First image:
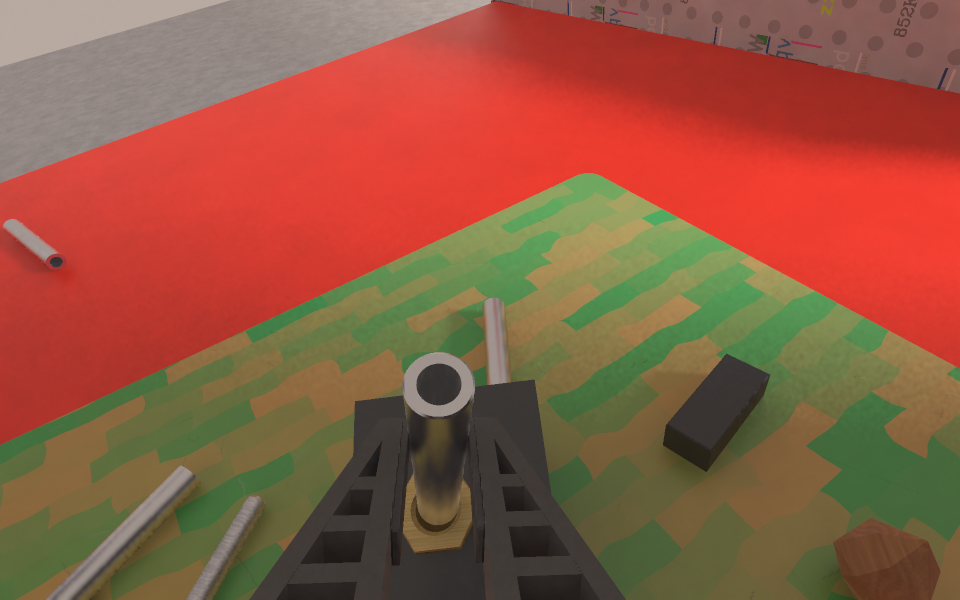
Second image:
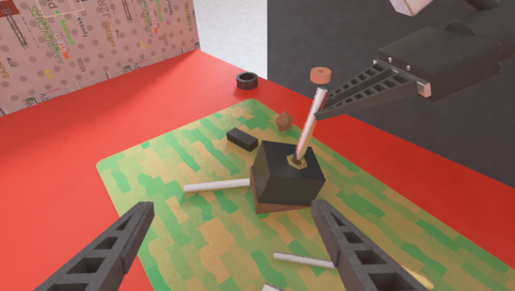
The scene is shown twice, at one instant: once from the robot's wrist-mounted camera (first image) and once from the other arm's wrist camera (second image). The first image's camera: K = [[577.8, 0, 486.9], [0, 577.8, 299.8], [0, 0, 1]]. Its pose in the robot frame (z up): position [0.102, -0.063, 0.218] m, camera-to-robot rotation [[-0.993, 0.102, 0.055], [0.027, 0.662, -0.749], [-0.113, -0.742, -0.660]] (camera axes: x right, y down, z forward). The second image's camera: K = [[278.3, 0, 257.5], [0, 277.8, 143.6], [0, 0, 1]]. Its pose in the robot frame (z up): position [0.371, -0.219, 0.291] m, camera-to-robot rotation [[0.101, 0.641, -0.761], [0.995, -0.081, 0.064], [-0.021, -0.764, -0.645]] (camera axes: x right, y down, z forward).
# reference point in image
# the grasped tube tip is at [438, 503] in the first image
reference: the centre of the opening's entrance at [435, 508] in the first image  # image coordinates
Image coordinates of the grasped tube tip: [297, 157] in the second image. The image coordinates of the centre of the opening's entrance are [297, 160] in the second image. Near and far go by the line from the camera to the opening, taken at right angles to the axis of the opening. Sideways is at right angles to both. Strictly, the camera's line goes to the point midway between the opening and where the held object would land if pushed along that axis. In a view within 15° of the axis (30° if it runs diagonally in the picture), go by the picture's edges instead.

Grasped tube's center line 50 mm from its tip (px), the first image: [438, 451]
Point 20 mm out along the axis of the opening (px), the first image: [423, 493]
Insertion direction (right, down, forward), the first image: [0.09, 0.52, 0.85]
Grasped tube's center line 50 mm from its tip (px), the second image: [311, 120]
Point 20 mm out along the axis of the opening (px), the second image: [303, 148]
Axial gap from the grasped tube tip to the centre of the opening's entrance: 4.4 mm
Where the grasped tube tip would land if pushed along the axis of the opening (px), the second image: [296, 160]
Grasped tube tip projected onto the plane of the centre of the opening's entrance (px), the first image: [440, 506]
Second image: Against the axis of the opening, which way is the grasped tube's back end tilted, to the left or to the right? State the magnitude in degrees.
Left, 5 degrees
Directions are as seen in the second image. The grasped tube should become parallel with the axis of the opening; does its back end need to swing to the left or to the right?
Right
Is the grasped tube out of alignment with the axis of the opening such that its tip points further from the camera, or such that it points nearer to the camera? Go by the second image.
Nearer
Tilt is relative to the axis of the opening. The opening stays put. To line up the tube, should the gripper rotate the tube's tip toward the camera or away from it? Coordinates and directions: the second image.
Rotate the tip 8° away from the camera.
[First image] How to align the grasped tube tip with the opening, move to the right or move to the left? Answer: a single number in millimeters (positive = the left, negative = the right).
1.4
